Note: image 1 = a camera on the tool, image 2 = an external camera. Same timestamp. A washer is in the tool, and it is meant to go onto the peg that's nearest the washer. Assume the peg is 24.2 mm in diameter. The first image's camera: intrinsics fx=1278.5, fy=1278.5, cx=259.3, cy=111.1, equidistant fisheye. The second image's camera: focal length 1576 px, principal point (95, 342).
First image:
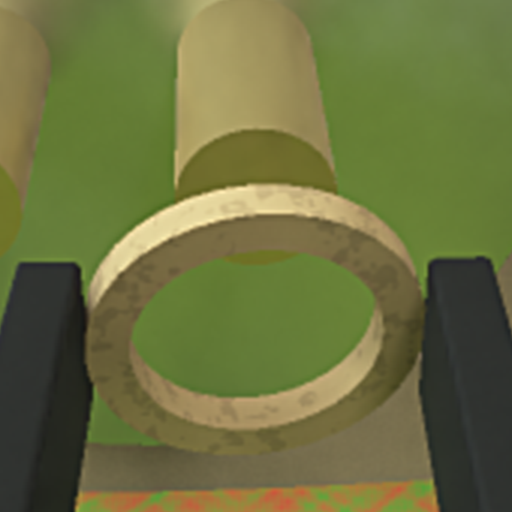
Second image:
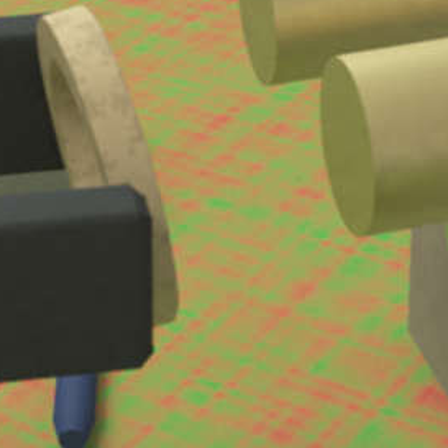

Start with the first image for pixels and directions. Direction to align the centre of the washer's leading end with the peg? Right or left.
right
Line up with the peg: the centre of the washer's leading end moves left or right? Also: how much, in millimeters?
1.7 mm right
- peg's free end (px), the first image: (256, 199)
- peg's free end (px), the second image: (345, 147)
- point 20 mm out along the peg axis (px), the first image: (263, 281)
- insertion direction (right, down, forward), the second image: [0.98, -0.17, 0.09]
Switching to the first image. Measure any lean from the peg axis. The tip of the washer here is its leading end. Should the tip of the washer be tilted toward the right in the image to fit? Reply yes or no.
yes
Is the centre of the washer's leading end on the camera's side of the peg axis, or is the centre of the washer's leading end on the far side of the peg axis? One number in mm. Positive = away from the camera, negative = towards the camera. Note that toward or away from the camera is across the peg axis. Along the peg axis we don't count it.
-1.8
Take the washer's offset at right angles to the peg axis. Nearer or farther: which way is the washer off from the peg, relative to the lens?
Nearer
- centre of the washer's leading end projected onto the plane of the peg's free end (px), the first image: (244, 190)
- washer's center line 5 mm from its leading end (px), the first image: (257, 342)
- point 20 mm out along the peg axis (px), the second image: (198, 172)
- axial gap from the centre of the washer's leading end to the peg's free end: 29.3 mm
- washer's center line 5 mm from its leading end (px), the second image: (90, 176)
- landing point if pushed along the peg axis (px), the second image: (341, 130)
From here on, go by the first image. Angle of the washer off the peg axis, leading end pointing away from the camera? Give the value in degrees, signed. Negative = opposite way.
-6
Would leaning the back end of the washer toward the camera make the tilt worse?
No
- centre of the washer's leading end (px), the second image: (126, 165)
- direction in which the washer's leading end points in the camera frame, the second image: [0.95, -0.29, 0.09]
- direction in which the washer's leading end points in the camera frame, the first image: [-0.12, -0.58, 0.81]
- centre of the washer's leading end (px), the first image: (252, 314)
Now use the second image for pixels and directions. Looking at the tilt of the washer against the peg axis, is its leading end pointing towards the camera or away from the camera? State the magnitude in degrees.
1 degree away
